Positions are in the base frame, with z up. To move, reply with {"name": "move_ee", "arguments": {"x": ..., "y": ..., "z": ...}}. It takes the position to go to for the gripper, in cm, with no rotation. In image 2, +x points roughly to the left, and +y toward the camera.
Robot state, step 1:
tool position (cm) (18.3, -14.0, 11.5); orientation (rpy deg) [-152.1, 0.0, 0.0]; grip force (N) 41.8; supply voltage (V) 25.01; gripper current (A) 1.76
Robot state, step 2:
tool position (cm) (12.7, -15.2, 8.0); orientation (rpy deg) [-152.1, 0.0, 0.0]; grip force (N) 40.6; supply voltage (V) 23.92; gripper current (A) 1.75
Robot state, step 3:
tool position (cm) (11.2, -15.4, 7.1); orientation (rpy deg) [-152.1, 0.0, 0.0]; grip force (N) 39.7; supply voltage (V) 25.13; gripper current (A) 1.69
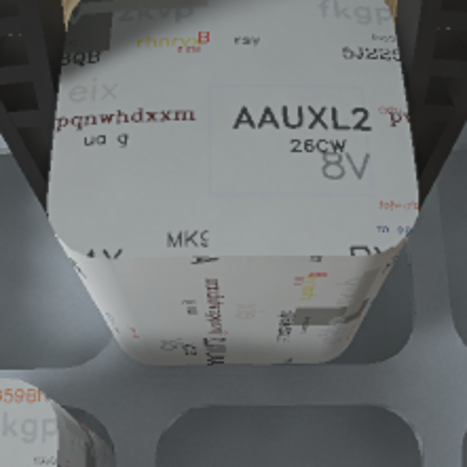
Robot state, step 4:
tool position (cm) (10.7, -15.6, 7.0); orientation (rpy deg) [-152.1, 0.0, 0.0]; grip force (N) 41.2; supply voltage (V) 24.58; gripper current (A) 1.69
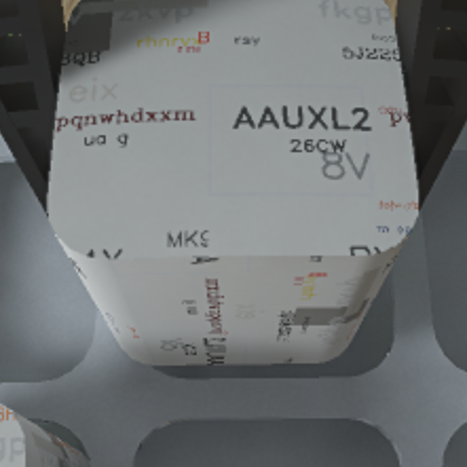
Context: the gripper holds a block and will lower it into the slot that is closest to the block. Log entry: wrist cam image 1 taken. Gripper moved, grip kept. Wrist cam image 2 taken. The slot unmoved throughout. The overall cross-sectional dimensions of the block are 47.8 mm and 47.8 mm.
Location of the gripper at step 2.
(12.7, -15.2, 8.0)
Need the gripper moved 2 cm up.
{"name": "move_ee", "arguments": {"x": 10.7, "y": -15.6, "z": 9.0}}
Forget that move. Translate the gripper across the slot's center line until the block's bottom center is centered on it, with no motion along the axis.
{"name": "move_ee", "arguments": {"x": 10.1, "y": -15.6, "z": 7.0}}
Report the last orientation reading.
[-152.1, 0.0, 0.0]
